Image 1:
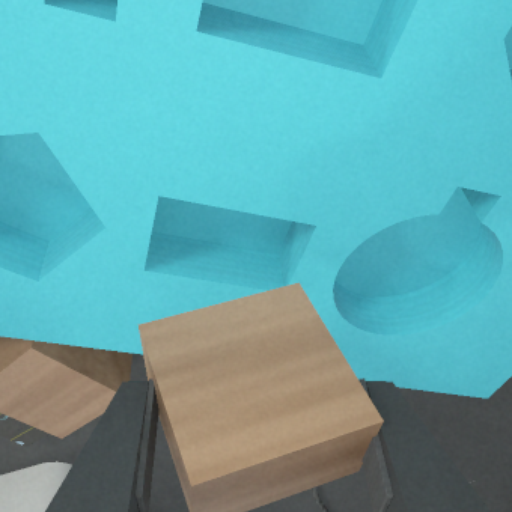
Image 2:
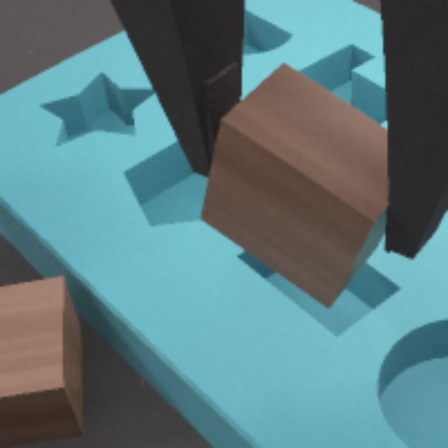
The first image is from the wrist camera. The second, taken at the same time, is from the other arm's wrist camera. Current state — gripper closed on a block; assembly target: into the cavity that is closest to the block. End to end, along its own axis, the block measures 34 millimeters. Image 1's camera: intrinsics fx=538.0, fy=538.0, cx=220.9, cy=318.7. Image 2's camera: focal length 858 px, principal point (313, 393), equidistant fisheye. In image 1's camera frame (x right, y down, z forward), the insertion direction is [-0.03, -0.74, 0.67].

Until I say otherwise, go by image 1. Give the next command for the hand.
Swing the block's tail end 18 degrees left and 4 degrees closer to the camera, pivoting on its leading end. Twist it 14 degrees clockwise, as seen from its tail end. Move the block 2.4 mm right and 7.8 mm closer to the camera. Then guide it straight in.
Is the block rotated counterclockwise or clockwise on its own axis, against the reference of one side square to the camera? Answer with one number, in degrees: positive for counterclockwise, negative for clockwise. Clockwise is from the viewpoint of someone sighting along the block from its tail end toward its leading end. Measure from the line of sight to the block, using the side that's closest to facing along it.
-15
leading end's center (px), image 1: (220, 334)
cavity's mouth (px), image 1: (227, 248)
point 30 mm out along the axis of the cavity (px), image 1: (234, 353)
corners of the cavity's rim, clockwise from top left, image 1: (158, 195), (316, 225), (284, 293), (144, 270)
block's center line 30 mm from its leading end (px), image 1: (277, 459)
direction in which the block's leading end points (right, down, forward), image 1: [-0.34, -0.73, 0.59]
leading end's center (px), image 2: (290, 233)
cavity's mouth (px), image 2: (317, 271)
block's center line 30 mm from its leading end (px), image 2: (322, 148)
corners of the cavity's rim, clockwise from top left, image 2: (236, 256), (300, 214), (401, 288), (337, 337)
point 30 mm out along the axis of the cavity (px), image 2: (317, 176)
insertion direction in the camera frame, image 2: [0.00, 0.57, 0.82]
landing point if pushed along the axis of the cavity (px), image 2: (292, 289)
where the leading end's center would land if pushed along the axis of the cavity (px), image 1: (218, 274)
